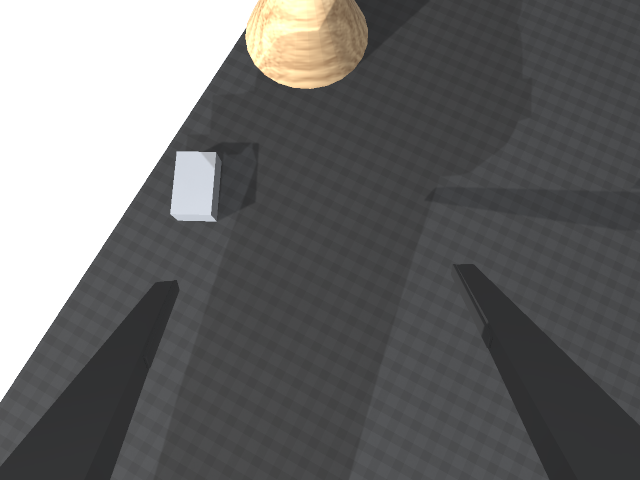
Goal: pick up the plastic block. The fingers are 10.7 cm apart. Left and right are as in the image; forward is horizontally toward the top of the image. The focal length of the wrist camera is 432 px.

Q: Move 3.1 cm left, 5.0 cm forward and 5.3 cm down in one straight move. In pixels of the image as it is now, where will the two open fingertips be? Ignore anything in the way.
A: (158, 204) and (358, 192)

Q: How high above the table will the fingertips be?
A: 2.0 cm

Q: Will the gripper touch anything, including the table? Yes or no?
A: No

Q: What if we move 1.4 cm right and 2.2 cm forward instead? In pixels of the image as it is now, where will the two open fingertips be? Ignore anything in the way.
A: (218, 229) and (483, 214)

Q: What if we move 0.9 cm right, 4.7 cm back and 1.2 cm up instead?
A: (182, 417) and (495, 398)

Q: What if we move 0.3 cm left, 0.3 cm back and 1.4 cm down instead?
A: (180, 296) and (434, 281)
